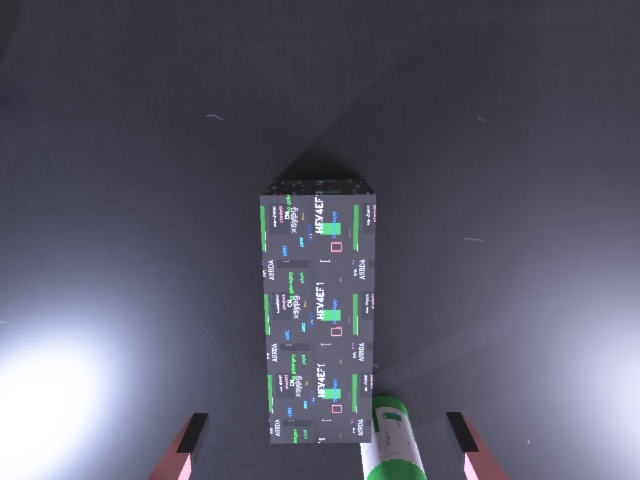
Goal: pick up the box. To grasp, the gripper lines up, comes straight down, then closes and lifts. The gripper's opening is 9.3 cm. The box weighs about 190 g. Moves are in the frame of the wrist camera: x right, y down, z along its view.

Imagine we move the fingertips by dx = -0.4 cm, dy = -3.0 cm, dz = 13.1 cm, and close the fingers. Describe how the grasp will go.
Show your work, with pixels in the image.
Open fingertips: (250, 300) and (386, 299)
Their height above the table: 3.2 cm
Way in: clear.
The fingers overlap it by 4.1 cm from their tips.
Width at the pads: 6.4 cm
Once gripped, the pads press on it head-on.
Weight: about 190 g
Center of mass: (320, 304), 0.2 cm horizontally from the middle of where it's gripped
The pads can hold that.
Answer: It's held firmly, and lifts cleanly.

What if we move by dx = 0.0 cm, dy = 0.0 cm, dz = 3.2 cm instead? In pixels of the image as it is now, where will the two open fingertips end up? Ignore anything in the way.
(226, 392) and (425, 391)
